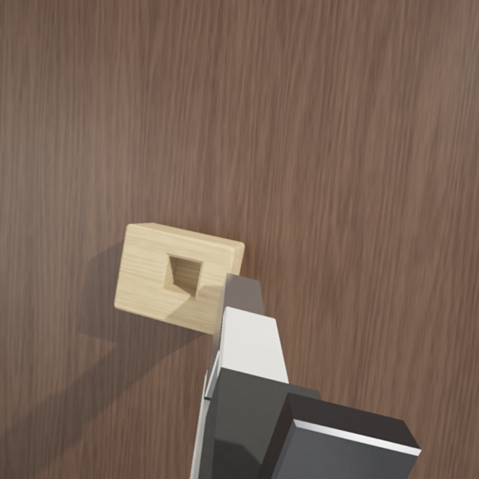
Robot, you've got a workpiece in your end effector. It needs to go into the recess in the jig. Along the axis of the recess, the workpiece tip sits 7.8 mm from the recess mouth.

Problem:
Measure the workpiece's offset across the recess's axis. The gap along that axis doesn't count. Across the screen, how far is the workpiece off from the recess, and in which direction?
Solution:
40.4 mm to the right

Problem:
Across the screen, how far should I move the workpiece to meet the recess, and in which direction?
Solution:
40.4 mm to the left

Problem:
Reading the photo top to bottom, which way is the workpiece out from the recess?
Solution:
Toward the bottom

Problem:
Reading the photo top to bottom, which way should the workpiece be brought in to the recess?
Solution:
Toward the top

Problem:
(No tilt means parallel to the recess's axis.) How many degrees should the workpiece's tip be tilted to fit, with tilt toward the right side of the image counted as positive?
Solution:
11.4°

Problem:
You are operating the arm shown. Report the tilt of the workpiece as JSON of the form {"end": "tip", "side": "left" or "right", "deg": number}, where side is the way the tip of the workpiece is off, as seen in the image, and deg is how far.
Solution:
{"end": "tip", "side": "left", "deg": 11.4}

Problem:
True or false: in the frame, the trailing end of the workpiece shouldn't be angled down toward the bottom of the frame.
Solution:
True

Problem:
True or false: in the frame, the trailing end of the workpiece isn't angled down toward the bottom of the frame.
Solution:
False

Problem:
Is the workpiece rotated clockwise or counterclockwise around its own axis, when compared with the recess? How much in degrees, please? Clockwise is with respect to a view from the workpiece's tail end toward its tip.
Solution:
clockwise, 5.4°

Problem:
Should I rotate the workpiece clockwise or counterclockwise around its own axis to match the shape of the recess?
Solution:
counterclockwise

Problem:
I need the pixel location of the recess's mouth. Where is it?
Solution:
(180, 276)

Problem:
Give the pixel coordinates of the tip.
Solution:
(238, 291)

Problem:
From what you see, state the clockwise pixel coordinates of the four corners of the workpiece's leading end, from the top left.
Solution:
(227, 273), (258, 281), (249, 309), (219, 301)

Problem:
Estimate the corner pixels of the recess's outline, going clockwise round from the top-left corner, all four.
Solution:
(167, 256), (200, 263), (194, 297), (161, 289)

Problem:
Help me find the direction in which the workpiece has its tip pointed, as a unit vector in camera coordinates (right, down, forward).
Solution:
[0.00, -0.24, 0.97]

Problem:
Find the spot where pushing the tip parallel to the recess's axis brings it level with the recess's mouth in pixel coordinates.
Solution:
(241, 289)

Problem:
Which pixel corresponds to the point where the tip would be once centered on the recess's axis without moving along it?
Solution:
(176, 279)
